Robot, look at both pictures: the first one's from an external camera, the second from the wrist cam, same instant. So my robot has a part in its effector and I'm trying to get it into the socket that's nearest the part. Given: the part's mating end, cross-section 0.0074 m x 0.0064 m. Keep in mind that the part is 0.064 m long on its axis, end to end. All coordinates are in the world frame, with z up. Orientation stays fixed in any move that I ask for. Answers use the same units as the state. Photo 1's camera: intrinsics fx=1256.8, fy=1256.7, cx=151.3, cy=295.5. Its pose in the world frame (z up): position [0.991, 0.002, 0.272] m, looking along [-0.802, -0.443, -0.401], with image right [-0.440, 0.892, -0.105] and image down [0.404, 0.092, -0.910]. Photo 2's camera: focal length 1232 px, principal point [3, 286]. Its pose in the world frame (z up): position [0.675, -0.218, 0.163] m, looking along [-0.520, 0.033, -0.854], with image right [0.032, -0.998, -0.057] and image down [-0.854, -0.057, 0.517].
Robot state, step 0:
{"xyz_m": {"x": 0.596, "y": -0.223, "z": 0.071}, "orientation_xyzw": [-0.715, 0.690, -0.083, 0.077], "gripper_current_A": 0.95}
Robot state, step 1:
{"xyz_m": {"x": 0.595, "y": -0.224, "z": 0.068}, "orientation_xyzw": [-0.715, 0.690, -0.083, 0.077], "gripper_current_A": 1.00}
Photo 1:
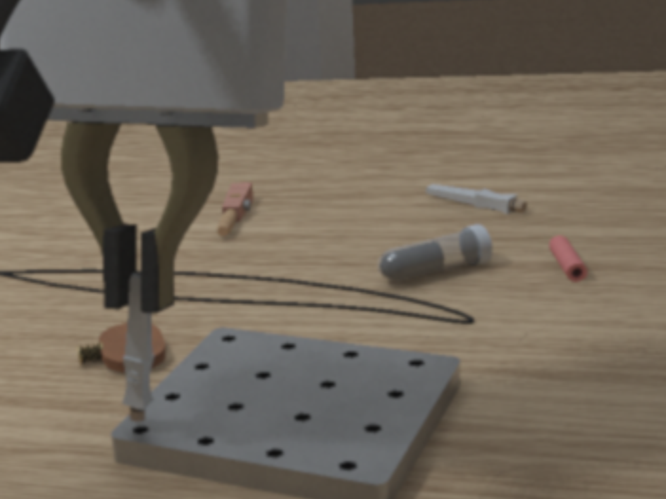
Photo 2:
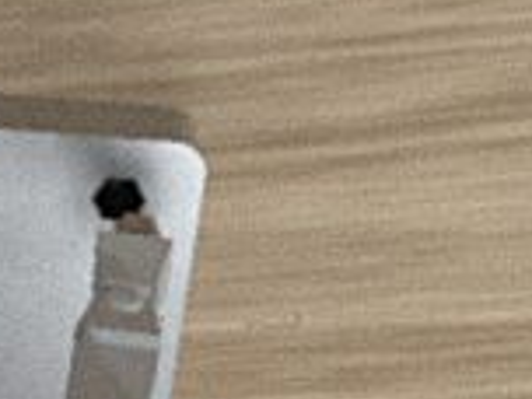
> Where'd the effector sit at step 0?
{"x": 0.596, "y": -0.223, "z": 0.071}
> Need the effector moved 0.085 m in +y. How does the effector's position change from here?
{"x": 0.000, "y": 0.085, "z": 0.000}
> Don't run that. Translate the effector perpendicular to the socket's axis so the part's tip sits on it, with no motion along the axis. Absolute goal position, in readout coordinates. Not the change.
{"x": 0.598, "y": -0.221, "z": 0.068}
